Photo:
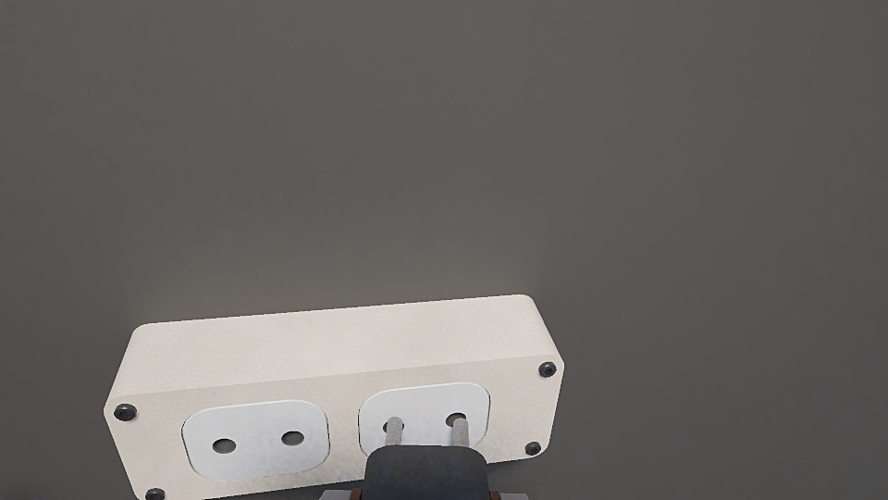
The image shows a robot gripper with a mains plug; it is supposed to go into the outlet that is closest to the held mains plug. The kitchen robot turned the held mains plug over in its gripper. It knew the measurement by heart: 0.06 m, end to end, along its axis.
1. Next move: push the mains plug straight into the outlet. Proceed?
No. Swing the mains plug's back end 9° right and 6° away from the camera, pivoting on its tip. Move the mains plug 0.0009 m left and 0.0053 m away from the camera. Then push it straight in.
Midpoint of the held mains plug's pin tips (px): [427, 421]
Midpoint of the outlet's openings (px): [425, 423]
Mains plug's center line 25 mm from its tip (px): [425, 493]
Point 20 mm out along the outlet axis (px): [436, 480]
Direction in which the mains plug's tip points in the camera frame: [0.00, -0.48, 0.88]
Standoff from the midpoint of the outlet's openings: 0.0040 m
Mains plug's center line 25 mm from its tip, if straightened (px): [443, 497]
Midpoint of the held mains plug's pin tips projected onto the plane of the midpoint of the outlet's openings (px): [425, 411]
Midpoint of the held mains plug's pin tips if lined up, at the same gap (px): [427, 434]
